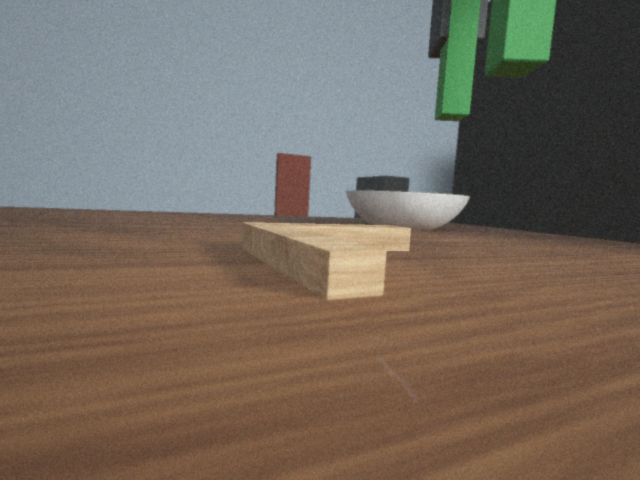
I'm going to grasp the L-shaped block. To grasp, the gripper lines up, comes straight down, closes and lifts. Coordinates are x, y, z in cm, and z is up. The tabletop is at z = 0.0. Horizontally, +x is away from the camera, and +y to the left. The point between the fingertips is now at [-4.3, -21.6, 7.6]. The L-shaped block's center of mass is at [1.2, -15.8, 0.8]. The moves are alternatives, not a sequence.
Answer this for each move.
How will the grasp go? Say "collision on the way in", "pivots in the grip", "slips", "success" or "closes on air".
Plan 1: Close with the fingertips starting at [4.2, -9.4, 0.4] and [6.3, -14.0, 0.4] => closes on air
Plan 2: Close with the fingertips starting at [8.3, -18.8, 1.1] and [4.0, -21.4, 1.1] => success
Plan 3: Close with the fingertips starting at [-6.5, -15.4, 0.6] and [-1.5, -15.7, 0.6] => collision on the way in
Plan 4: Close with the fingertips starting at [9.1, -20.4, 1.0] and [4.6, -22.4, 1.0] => success
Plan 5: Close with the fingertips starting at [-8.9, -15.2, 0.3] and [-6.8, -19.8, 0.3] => closes on air
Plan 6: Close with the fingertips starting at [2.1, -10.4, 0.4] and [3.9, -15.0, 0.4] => collision on the way in
